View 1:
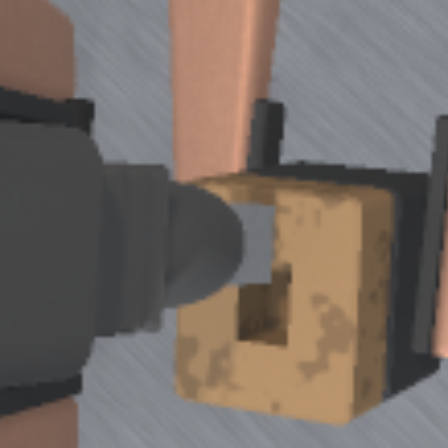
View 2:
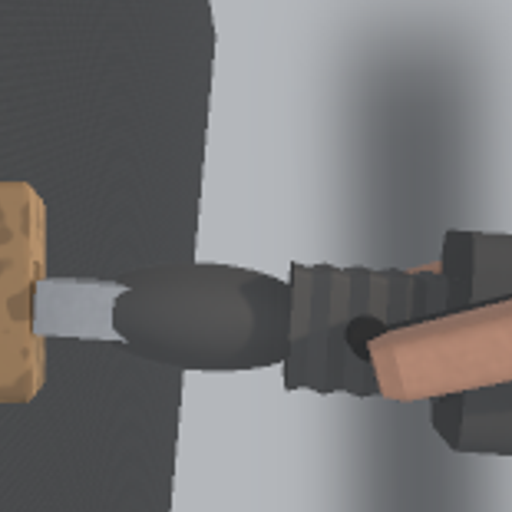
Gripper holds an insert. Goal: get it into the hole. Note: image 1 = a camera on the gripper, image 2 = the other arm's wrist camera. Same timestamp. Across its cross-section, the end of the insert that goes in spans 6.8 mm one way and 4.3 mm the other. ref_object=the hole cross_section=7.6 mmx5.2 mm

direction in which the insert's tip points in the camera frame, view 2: [-0.99, -0.07, 0.10]
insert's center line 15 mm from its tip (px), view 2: x=222, y=317
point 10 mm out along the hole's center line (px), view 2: x=152, y=291
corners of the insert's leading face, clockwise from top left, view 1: x=233, y=203, x=275, y=205, x=272, y=282, x=230, y=279
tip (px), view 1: x=252, y=242

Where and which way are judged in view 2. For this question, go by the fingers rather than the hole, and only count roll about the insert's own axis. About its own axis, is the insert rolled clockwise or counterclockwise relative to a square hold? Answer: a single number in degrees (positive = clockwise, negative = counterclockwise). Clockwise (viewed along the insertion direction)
+4.3
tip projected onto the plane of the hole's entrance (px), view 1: x=256, y=241
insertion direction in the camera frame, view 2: [-1.00, 0.01, -0.01]
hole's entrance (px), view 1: x=263, y=301

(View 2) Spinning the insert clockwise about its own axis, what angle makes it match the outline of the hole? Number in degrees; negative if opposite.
+3.5

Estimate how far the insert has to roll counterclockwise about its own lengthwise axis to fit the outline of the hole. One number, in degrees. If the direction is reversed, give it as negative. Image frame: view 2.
-3.5
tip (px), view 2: x=41, y=304

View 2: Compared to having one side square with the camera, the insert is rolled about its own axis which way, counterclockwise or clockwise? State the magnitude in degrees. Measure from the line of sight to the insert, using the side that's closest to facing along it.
4.6 degrees counterclockwise
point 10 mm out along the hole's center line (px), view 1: x=208, y=320

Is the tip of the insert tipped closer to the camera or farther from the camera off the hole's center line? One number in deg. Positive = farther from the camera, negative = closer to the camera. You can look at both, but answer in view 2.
+6.0

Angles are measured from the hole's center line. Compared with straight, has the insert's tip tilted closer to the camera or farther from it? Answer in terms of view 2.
Farther from the camera.

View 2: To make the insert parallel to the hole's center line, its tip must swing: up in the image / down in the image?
down
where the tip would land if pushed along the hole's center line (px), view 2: x=34, y=304

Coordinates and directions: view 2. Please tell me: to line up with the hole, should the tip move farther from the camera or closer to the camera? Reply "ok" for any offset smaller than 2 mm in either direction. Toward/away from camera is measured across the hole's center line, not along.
farther

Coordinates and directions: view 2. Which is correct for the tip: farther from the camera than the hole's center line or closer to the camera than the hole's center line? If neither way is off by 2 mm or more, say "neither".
closer
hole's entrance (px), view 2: x=38, y=292

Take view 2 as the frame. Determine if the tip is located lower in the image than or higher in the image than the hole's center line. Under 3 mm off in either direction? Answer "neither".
neither

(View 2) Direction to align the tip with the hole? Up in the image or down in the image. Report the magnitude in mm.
1 mm up

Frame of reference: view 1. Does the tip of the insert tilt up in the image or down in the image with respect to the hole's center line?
down

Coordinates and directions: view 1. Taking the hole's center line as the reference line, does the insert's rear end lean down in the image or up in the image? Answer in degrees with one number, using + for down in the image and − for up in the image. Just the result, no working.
-7.3
